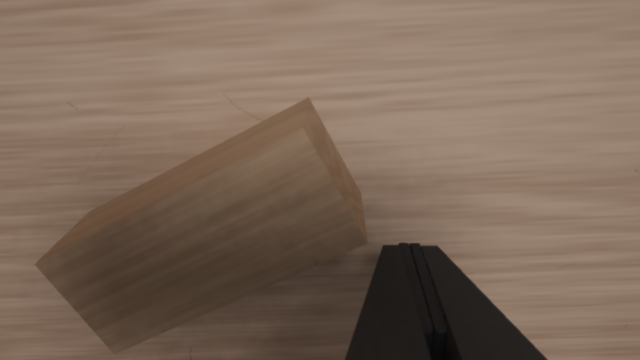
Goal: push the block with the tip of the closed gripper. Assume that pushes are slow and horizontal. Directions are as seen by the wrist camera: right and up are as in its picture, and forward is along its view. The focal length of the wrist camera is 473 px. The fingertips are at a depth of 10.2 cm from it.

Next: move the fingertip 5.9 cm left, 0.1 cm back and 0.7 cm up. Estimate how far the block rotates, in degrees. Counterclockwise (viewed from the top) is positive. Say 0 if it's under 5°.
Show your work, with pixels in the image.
The push goes from (406, 277) to (128, 246).
In the image, it goes mostly left.
The center of mass is at (211, 225). Projected to the push's height, it's at (214, 219).
The push's line passes below the center of mass.
Pushing left, below the center of mass, turns it clockwise.
Answer: -17

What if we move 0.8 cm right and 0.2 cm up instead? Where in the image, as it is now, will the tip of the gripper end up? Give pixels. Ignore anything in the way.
(444, 268)
